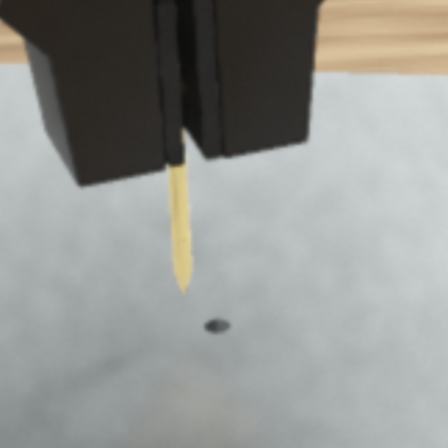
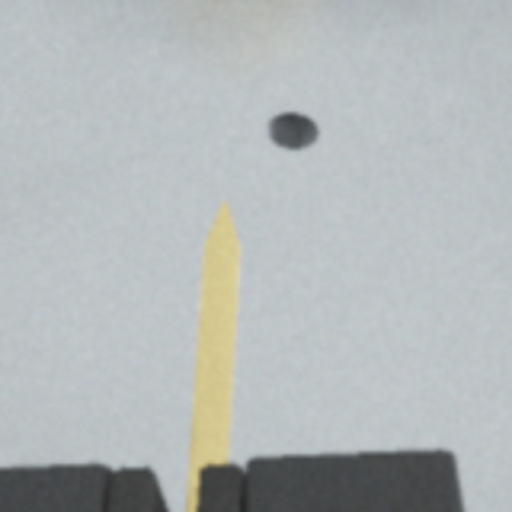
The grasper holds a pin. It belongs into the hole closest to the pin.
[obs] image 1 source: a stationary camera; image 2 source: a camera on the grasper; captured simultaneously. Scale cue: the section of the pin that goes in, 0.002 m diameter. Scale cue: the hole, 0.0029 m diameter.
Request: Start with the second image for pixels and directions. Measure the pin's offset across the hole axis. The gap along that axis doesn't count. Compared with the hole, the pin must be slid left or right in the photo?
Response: Right
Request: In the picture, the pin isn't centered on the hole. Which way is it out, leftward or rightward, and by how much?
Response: Leftward, 3 mm
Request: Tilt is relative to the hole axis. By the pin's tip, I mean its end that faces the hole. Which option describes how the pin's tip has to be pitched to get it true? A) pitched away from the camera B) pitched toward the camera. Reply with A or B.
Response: A
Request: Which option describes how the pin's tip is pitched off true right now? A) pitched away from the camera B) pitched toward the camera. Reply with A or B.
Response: B
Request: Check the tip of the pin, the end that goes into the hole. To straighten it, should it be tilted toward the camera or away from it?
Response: Away from it
